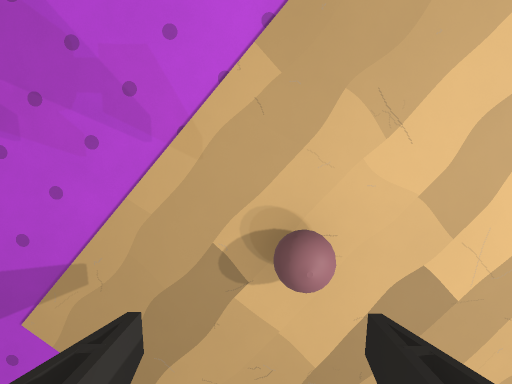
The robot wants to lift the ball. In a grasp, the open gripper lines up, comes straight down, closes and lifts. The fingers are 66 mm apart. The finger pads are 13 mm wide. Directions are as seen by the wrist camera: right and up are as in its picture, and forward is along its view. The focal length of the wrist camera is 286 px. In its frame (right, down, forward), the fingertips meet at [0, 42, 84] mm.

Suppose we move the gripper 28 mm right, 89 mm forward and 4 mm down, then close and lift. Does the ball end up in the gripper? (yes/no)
yes

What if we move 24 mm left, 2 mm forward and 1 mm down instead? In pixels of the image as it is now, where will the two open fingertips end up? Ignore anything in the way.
[68, 331] and [285, 332]

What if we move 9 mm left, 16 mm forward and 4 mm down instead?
[136, 322] and [324, 323]

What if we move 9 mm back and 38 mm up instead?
[128, 207] and [379, 208]

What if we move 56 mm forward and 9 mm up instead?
[188, 257] and [322, 258]

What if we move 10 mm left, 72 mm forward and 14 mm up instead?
[176, 243] and [297, 243]

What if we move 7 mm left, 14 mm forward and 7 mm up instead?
[137, 291] and [329, 293]

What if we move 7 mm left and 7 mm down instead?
[119, 355] and [342, 356]
